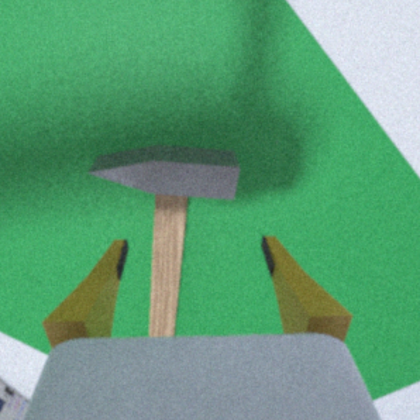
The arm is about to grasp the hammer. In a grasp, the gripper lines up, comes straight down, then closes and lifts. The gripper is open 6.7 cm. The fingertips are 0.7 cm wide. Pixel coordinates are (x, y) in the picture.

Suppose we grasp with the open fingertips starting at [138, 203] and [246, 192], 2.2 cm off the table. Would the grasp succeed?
No
